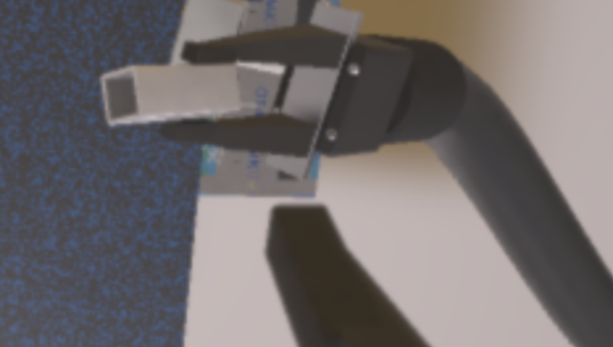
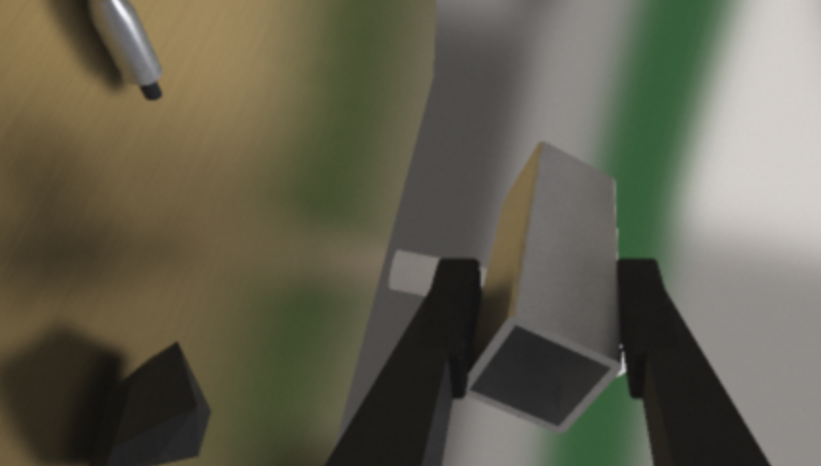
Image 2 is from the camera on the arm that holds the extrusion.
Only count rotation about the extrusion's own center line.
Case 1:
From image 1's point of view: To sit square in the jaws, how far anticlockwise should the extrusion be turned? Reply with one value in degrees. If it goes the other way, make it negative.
-29
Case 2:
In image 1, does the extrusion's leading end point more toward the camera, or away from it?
Toward
